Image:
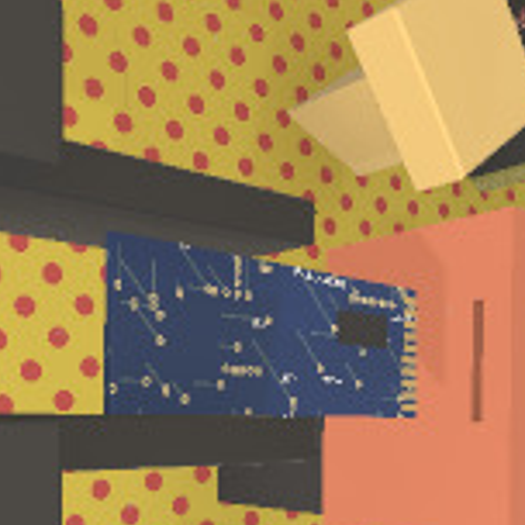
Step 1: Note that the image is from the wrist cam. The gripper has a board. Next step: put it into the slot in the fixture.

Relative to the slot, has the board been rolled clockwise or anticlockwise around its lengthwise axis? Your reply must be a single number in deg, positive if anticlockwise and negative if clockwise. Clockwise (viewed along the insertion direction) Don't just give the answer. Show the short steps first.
Across its leading end, its midline runs from (412, 417) to (412, 290)
Matched to the slot, that would run from (412, 417) to (412, 290)
So it's rolled about 0°
Answer: 0
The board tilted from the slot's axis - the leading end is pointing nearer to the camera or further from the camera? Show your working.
Leading end at (412, 354)
50 mm back along its center line: (193, 331)
If it were straight, that would be at (160, 328)
The difference has a component of 29.2 px nearer to the camera
At about 4.01 px/mm, that's 29.2 / 4.01 = 7.3 mm
Its tail end leans asin(7.3 / 50) = 8° that way, so its leading end points further from the camera
Answer: Further
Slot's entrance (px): (476, 360)
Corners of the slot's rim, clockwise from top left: (471, 300), (481, 299), (480, 421), (470, 421)
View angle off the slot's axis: 39 deg
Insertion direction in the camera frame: [0.79, 0.02, 0.62]
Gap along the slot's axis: 16.9 mm
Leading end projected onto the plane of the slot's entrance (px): (475, 360)
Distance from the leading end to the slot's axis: 0.1 mm
